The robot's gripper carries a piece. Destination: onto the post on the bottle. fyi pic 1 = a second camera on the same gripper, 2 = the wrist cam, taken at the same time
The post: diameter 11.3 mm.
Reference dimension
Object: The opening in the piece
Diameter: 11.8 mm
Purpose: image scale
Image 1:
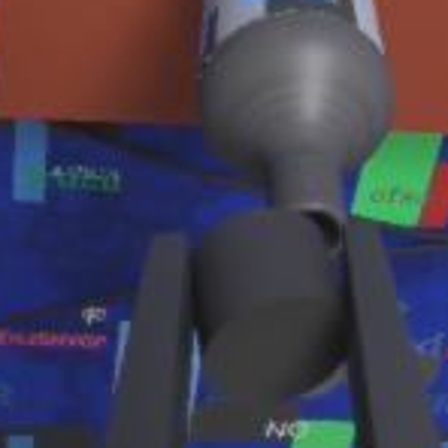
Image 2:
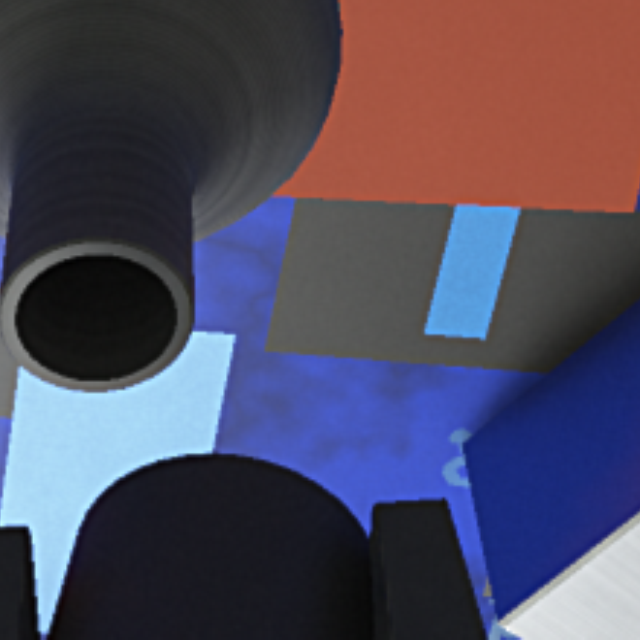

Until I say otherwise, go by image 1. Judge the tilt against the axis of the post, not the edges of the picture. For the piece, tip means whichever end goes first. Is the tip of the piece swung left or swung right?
It's swung left.

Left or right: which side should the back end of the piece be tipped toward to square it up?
Left

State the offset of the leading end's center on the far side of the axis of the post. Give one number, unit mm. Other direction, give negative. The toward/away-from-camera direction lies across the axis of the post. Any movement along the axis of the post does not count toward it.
-8.6
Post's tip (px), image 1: (308, 236)
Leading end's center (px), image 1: (256, 258)
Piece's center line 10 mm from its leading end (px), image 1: (273, 324)
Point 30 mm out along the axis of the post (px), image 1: (325, 441)
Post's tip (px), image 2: (96, 319)
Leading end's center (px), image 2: (226, 566)
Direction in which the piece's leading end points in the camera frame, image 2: [0.06, -0.45, 0.89]
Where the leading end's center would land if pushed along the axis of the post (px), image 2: (221, 423)
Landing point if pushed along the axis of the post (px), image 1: (255, 193)

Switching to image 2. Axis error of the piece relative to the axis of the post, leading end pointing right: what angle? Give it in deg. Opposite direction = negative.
+10

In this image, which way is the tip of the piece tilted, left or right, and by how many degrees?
Right, 10 degrees
